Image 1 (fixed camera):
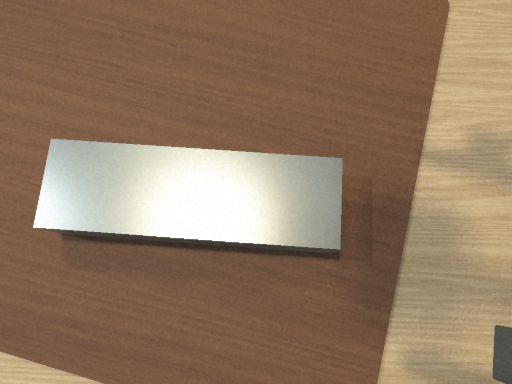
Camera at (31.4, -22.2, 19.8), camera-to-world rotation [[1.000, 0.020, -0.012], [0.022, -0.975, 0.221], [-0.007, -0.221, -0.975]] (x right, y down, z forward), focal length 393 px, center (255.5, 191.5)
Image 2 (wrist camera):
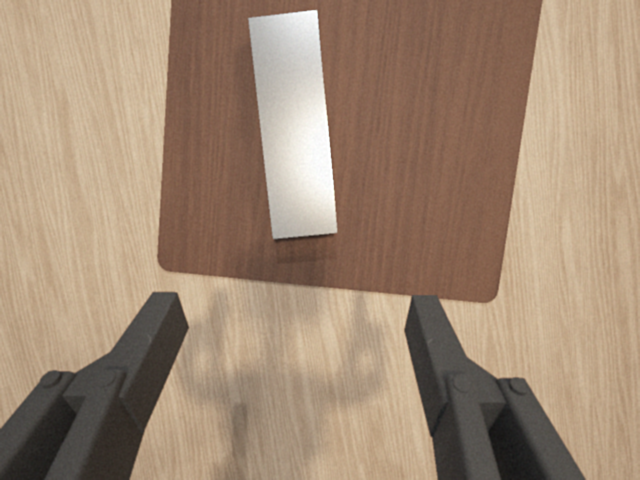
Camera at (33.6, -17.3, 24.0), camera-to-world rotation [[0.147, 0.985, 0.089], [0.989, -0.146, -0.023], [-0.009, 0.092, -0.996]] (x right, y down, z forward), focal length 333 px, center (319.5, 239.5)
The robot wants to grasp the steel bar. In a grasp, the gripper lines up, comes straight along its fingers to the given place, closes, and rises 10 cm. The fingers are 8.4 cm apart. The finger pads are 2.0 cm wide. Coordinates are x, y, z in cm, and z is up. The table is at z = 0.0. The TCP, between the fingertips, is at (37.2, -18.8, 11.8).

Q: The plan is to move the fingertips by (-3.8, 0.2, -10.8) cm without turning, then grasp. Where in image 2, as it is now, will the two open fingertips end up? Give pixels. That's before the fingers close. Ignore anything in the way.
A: (242, 209) and (364, 210)

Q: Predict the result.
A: It swings in the fingers, since they grip too far from its center of mass.

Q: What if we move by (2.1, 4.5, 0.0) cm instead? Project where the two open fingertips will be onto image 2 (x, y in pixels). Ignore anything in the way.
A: (310, 348) and (533, 351)

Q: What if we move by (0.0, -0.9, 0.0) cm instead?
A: (160, 314) and (383, 317)

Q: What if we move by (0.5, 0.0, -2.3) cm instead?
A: (207, 307) and (396, 309)

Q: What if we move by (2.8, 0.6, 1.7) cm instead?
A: (194, 404) and (448, 407)
